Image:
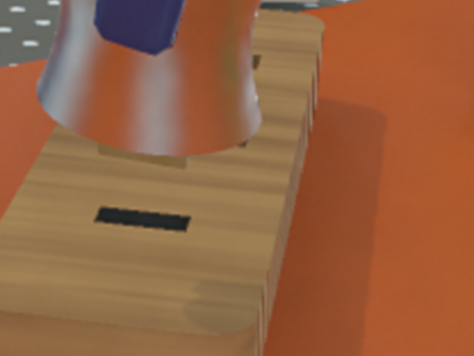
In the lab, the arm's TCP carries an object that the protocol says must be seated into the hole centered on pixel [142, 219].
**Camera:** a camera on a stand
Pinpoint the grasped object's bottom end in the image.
(144, 152)

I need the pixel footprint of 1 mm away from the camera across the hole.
3.1

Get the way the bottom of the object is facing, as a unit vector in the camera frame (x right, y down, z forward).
[-0.07, 0.61, 0.79]

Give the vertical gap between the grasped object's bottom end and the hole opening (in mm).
14.8

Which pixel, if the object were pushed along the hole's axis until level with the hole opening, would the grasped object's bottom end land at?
(139, 261)

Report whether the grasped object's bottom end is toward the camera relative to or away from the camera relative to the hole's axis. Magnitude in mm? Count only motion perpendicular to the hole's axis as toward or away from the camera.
12.9 mm toward

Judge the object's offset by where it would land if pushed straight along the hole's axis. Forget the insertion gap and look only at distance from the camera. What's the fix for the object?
Move it away from the camera.

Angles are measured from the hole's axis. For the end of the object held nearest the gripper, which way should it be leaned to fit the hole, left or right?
left

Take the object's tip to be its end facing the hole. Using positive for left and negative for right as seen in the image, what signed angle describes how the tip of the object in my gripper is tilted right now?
2°

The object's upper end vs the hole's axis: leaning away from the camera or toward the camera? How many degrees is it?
19 degrees toward

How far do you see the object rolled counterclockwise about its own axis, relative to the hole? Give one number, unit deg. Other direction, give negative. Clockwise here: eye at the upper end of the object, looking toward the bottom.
0

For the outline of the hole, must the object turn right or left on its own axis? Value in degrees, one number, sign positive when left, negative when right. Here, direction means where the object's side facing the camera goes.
0
